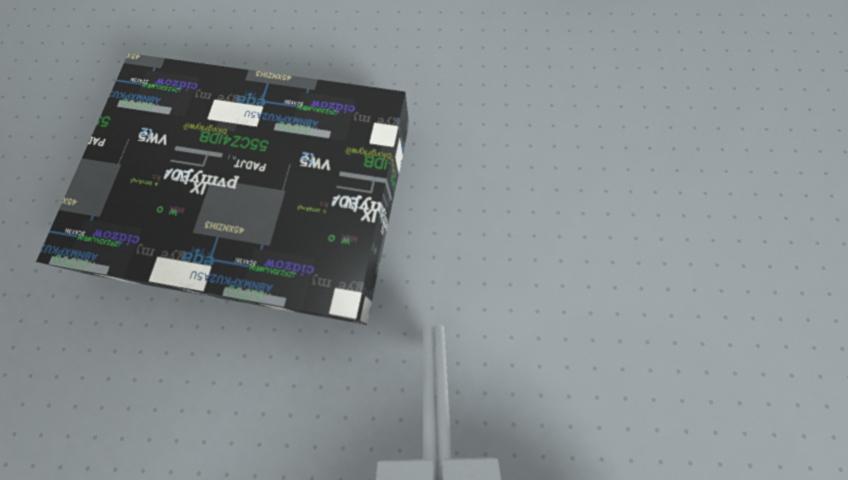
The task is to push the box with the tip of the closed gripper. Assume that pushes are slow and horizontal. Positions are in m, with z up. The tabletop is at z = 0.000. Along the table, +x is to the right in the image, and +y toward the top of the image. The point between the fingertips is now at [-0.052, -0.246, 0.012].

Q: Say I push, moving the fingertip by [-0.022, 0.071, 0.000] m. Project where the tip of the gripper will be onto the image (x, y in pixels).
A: [380, 170]

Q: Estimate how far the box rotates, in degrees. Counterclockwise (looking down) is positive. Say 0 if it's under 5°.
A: 11
